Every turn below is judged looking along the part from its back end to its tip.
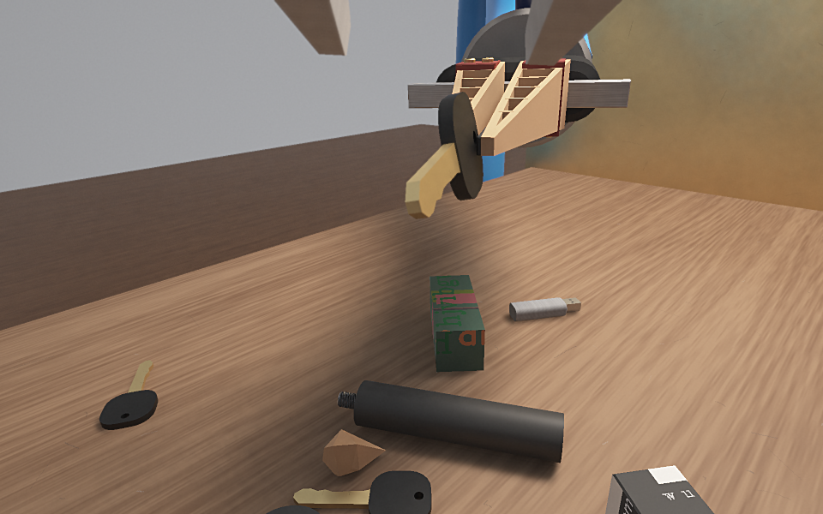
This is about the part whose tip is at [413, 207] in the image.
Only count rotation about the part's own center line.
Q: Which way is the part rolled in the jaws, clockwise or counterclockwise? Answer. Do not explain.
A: Clockwise
